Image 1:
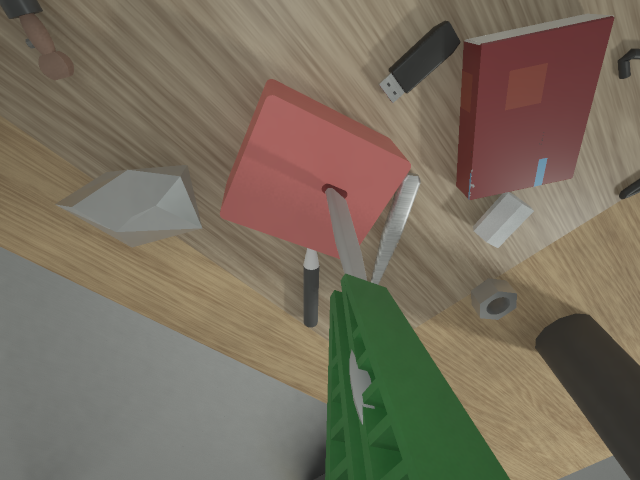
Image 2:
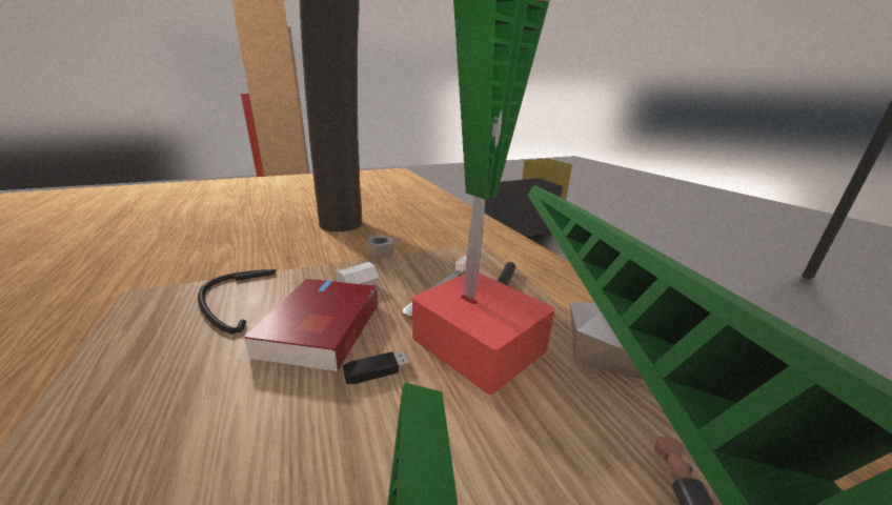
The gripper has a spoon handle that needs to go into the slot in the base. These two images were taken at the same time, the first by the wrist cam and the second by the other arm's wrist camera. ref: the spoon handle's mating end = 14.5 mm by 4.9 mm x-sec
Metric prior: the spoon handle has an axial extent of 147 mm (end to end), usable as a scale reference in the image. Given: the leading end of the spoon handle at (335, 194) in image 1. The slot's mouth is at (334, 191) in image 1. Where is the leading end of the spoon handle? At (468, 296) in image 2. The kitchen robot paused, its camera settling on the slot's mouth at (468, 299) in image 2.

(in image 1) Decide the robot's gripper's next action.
Roll the spoon handle 17.3° counterclockwise, as seen from its rear end. Then guide it straight in.

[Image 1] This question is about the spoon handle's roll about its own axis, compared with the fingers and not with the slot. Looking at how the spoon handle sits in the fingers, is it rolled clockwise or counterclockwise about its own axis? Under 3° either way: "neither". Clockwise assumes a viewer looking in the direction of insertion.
clockwise
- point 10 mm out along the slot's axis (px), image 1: (337, 200)
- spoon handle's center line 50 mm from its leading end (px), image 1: (347, 243)
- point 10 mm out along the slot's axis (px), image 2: (469, 288)
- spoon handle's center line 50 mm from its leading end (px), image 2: (475, 238)
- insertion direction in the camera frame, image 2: [-0.02, 0.90, 0.43]
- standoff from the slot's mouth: 3 mm
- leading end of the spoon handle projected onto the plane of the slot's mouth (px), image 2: (468, 299)
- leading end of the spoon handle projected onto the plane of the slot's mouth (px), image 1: (334, 191)

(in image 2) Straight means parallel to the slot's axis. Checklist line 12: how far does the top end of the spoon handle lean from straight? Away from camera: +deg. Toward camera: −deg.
-1.8°

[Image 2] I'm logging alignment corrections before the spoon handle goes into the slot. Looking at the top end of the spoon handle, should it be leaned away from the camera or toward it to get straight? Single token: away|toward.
away
